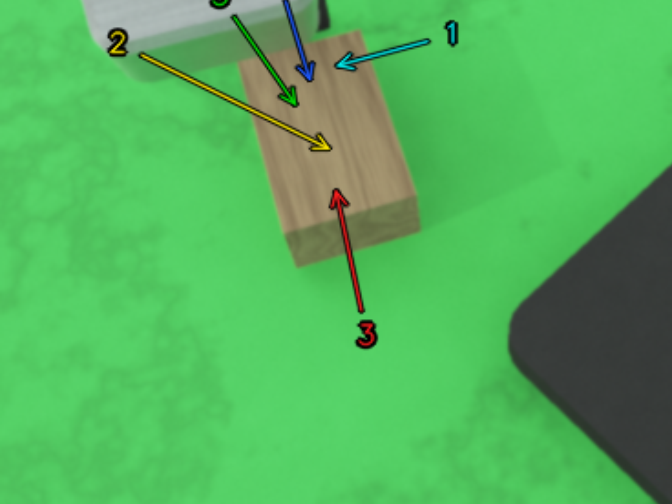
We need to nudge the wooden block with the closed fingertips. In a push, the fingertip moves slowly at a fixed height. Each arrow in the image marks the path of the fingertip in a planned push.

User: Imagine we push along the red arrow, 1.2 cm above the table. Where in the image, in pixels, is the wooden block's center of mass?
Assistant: (328, 146)

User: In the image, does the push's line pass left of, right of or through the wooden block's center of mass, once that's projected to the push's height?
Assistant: Through it

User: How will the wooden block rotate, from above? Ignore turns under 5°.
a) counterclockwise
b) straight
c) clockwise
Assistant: b
